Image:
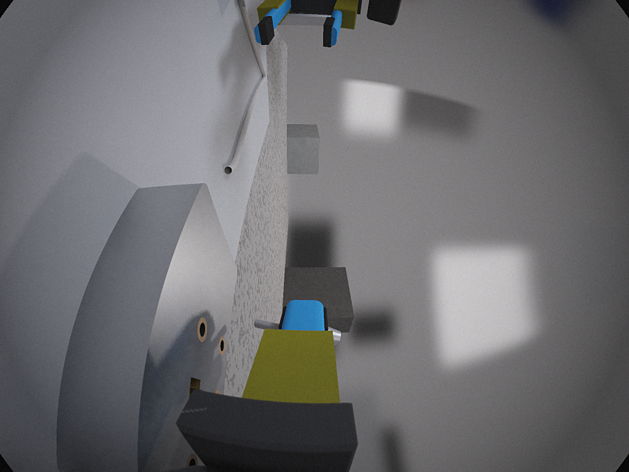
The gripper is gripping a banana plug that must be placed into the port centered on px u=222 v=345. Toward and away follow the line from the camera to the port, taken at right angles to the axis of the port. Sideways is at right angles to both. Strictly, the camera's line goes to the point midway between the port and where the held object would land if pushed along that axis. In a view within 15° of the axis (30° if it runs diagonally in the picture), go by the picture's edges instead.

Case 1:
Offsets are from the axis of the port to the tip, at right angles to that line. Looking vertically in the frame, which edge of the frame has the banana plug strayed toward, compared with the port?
The top edge

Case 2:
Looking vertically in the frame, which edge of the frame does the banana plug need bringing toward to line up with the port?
The bottom edge

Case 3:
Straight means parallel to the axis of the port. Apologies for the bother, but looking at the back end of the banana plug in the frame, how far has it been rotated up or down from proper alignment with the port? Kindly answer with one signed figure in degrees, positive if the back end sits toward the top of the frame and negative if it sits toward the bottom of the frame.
-10°

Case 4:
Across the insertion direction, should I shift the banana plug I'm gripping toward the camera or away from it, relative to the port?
I should shift it toward the camera.

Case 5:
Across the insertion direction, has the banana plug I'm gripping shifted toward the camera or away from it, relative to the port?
It has shifted away from the camera.
